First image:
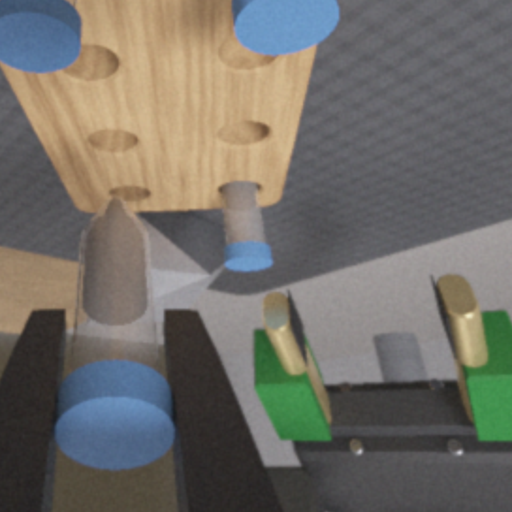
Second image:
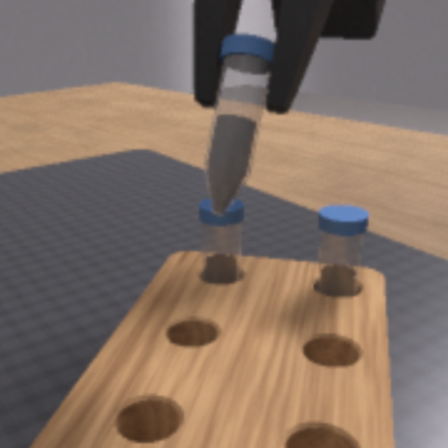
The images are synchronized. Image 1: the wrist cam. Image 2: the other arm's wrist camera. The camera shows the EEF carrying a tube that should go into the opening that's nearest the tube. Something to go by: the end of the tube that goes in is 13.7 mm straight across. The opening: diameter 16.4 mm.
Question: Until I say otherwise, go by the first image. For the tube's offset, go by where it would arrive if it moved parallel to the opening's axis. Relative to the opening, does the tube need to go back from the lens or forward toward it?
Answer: Back from the lens, 2.9 mm.
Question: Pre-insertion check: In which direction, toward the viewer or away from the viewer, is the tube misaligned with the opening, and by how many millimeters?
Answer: Toward the viewer, 2.9 mm
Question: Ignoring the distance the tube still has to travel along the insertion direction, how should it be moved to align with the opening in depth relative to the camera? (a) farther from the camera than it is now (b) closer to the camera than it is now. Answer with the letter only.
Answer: a
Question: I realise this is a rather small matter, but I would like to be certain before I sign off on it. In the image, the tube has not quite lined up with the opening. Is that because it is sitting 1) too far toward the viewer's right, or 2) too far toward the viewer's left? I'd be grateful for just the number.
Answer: 1
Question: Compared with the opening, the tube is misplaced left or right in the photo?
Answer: Right
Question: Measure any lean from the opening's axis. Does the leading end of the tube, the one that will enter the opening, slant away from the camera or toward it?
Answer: away
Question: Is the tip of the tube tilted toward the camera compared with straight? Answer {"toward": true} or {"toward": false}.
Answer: {"toward": false}
